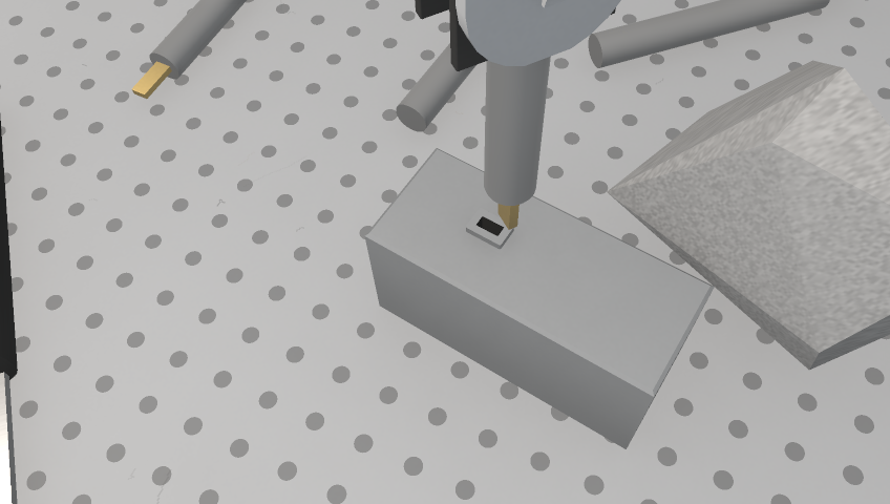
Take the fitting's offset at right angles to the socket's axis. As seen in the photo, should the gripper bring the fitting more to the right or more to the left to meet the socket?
It should bring it more to the left.

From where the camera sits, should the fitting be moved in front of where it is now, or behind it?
behind

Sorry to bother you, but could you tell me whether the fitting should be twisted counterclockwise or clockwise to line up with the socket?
Counterclockwise

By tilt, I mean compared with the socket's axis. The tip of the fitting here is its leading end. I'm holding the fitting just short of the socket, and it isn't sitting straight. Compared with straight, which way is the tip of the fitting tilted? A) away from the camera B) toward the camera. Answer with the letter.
B

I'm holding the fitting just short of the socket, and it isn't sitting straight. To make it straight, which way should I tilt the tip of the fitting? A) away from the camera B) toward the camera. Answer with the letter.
A
